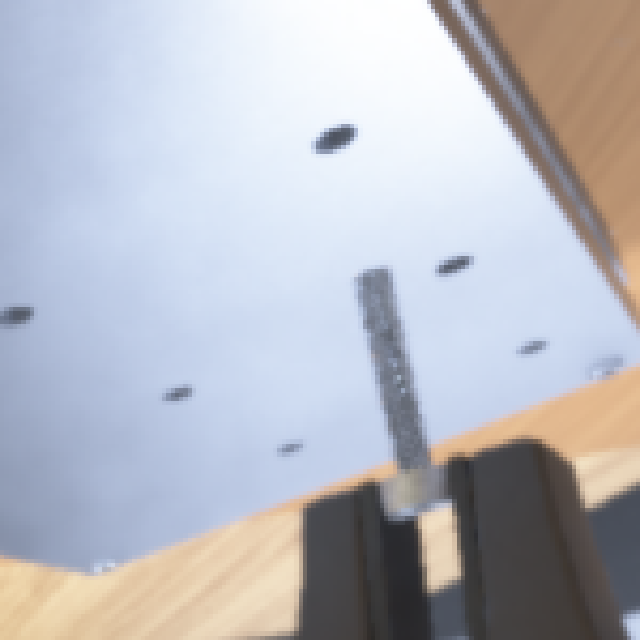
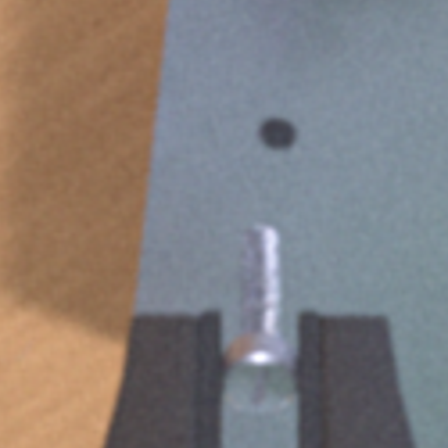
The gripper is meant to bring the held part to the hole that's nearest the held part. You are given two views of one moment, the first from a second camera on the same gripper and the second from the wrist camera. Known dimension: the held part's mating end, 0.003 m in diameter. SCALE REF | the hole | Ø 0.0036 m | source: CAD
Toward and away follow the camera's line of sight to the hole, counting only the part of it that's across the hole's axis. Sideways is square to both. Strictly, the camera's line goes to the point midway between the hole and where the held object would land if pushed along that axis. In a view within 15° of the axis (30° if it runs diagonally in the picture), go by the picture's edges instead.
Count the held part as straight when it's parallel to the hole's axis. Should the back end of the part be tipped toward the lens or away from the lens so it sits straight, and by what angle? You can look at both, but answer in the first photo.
Toward the lens, 9°
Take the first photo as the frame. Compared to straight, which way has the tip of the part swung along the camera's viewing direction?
Toward the camera
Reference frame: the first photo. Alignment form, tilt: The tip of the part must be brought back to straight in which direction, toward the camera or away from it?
The tip must be brought back 9° away from the camera.
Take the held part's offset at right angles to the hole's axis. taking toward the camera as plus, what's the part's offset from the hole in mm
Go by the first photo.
+0.9 mm
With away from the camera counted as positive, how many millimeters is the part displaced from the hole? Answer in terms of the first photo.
-0.9 mm
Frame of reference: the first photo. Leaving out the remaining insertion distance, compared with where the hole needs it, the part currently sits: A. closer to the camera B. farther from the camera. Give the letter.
A
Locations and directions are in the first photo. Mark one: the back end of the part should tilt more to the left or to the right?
right
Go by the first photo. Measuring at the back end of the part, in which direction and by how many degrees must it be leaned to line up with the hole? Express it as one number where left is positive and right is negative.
-4°
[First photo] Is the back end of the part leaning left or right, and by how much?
Left, 4°
